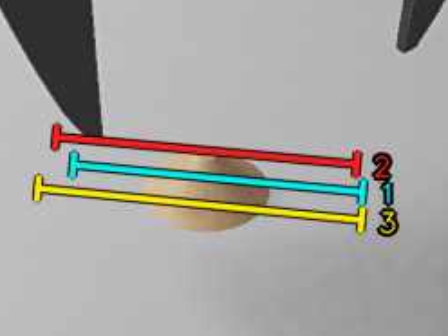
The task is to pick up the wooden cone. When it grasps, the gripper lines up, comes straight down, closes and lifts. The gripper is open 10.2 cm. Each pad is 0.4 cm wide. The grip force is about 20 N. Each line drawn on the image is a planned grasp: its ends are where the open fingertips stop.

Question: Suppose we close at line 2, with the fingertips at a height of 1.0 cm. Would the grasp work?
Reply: No
